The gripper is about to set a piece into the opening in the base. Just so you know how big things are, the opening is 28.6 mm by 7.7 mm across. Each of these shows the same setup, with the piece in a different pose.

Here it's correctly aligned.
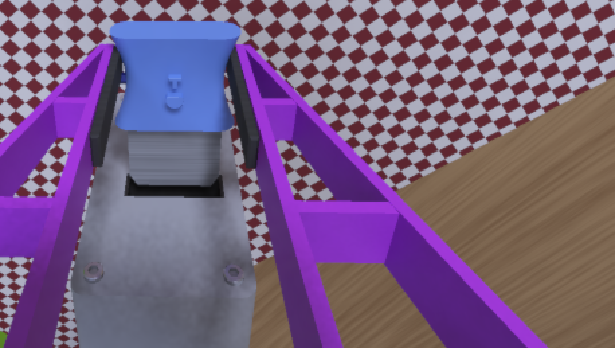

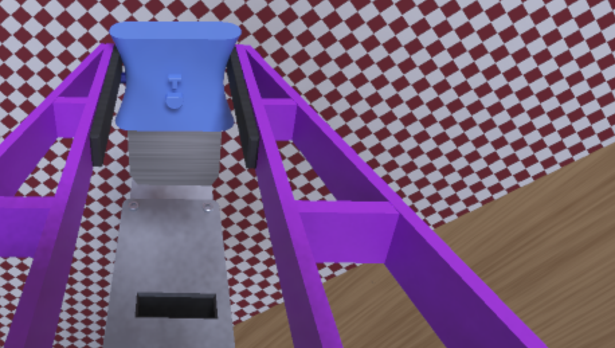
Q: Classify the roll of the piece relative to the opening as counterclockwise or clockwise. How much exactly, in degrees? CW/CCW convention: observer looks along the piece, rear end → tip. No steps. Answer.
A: 0°
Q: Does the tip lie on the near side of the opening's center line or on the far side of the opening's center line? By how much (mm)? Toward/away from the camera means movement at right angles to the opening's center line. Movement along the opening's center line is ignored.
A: 2 mm to the near side
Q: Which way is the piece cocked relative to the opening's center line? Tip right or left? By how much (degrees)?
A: 0°
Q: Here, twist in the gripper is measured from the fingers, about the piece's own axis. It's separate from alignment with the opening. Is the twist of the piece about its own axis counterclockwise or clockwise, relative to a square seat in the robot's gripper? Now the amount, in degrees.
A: 0°
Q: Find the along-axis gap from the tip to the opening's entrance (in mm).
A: 64

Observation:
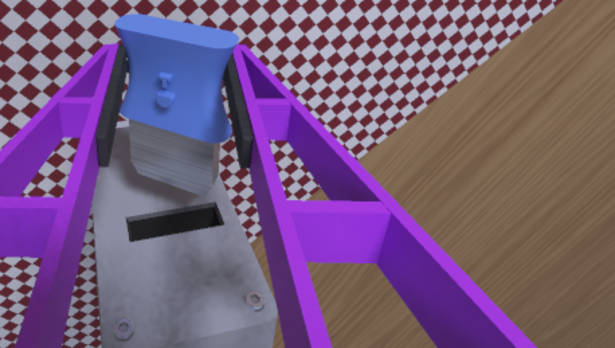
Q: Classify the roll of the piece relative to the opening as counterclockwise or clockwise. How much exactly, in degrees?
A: 37° clockwise
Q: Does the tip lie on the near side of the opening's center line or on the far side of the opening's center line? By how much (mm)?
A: 2 mm to the far side
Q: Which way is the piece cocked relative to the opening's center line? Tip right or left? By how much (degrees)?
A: 0°
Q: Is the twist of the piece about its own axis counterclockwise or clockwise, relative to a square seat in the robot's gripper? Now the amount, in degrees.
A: 25° clockwise
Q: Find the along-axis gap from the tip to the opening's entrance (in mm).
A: 16

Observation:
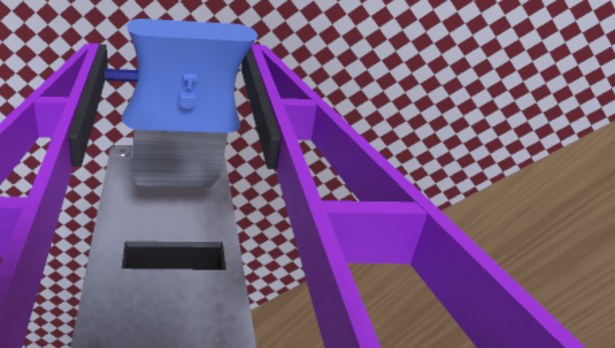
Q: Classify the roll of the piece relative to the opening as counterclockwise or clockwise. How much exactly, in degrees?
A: 4° counterclockwise
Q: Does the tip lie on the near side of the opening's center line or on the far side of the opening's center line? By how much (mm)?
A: 11 mm to the far side
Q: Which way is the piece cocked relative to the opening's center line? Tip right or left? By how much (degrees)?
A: 5° left
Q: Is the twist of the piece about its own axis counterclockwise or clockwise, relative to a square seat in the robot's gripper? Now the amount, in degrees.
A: 5° counterclockwise
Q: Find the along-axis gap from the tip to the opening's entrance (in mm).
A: 18

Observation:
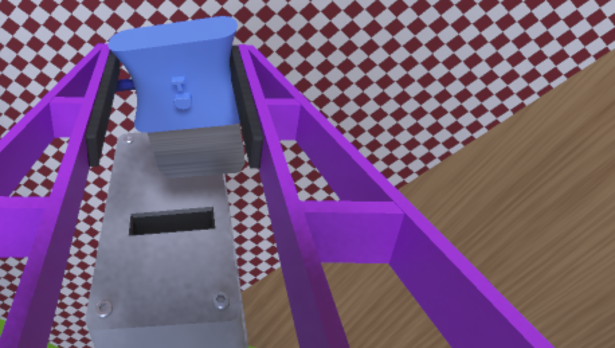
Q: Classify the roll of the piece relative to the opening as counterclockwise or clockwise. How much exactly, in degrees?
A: 5° clockwise
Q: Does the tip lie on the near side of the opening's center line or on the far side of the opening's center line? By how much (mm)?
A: 7 mm to the near side
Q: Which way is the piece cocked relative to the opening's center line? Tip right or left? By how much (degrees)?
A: 4° right
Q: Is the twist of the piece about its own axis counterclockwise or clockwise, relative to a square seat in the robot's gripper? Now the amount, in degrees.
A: 4° clockwise
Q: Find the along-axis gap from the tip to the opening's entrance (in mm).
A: 28

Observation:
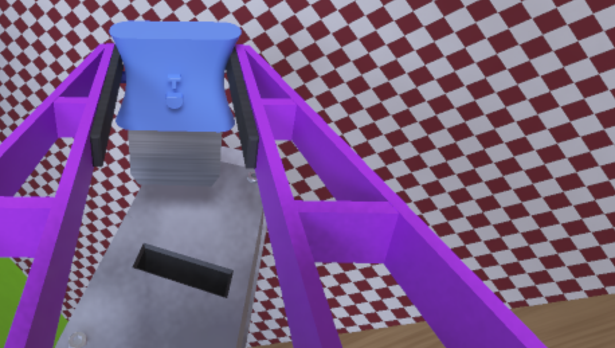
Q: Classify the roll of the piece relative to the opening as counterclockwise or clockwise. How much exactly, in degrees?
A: 16° counterclockwise
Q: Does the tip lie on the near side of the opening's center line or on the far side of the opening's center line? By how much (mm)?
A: 10 mm to the far side
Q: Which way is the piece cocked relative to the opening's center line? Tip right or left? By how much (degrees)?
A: 0°
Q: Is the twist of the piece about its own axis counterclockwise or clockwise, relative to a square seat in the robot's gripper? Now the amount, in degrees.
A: 2° clockwise
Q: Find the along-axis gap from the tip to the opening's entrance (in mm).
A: 27

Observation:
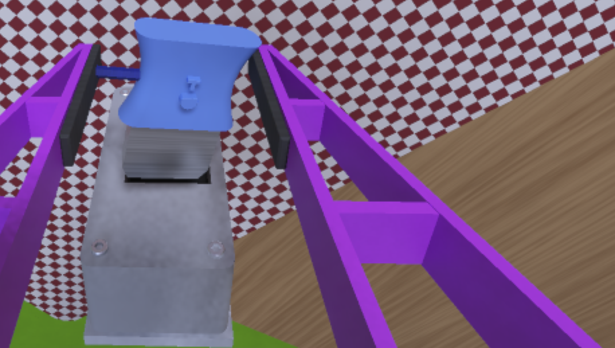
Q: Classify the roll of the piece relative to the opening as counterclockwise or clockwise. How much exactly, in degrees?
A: 10° counterclockwise
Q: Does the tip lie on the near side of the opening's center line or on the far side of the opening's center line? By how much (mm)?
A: 14 mm to the near side
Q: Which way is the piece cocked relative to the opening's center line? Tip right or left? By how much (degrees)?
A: 11° left
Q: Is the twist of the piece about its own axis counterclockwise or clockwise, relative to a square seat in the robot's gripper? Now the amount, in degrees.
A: 10° counterclockwise
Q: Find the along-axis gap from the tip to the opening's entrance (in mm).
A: 15

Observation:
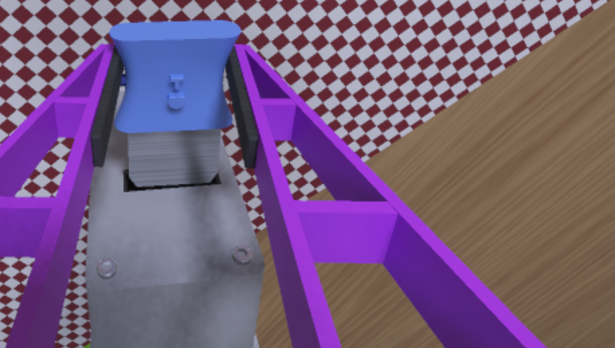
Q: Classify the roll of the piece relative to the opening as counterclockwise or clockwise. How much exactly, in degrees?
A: 2° clockwise
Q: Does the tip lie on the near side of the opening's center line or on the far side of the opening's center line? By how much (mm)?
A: 3 mm to the near side
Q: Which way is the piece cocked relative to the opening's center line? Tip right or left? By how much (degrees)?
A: 0°
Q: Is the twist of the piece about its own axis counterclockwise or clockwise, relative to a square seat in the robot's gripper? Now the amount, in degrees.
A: 6° counterclockwise
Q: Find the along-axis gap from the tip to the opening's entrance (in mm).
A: 2
